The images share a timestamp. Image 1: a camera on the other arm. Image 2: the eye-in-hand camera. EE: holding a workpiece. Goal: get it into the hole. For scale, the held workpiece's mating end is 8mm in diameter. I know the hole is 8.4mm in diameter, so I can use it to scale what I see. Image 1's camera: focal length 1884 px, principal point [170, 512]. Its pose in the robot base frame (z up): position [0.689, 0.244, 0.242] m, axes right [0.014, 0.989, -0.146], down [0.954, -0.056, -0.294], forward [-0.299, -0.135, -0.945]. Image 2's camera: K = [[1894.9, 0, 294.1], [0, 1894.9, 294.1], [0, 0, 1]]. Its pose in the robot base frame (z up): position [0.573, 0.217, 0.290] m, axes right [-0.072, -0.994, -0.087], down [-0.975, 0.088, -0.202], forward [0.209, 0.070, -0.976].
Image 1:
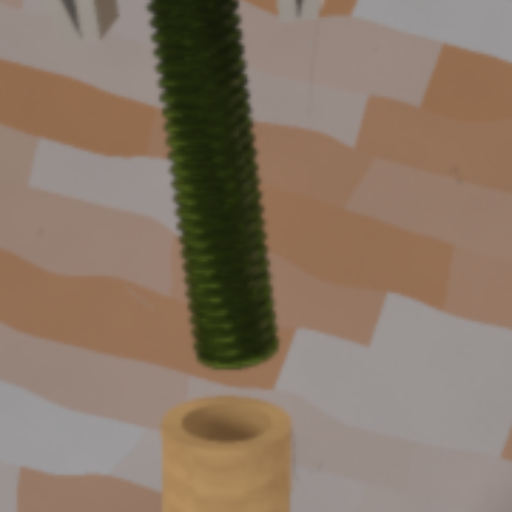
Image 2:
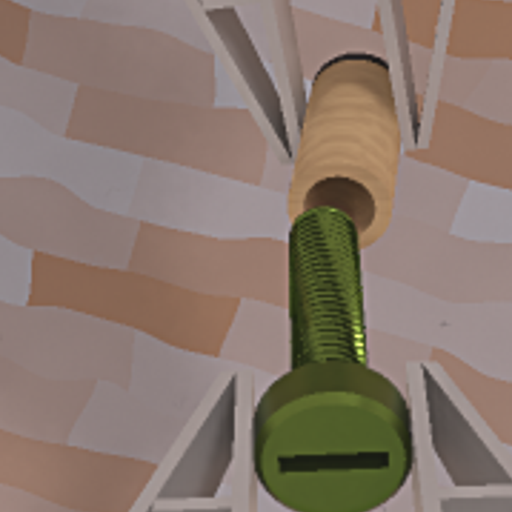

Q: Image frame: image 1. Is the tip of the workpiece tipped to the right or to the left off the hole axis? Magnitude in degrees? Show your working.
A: Tip at [237, 353]
30 mm back along its center line: [195, 26]
If it were straight, that would be at [238, 23]
The difference has a component of 42.8 px to the left
At about 11.9 px/mm, that's 42.8 / 11.9 = 3.6 mm
Its back end leans asin(3.6 / 30) = 7° that way, so its tip points to the right
=> Right, 7°
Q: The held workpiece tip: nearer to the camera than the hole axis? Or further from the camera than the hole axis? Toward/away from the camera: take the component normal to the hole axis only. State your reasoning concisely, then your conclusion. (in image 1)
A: Image 1: tip at [237, 353], hole at [226, 422]
Image 2: tip at [323, 235], hole at [339, 207]
Let g be the gap along the axis, d the offset away from image 1's camera, and s the offset to the right in image 1
s ≈ 1.0 mm
In image 1 it looks 6.3 mm out along the axis: 0.91 g + 0.42 d = 6.3
In image 2 it looks 3.3 mm out along the axis: 0.52 g + 0.81 d + 0.26 s = 3.3
Solving: g = 7.4 mm, d = -1.0 mm
=> Nearer
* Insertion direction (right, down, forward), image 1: [0.01, 0.88, 0.47]
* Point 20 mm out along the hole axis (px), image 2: [322, 304]
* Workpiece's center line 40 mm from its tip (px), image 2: [333, 454]
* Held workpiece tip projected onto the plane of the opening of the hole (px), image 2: [329, 201]
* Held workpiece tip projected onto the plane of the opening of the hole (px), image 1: [237, 427]
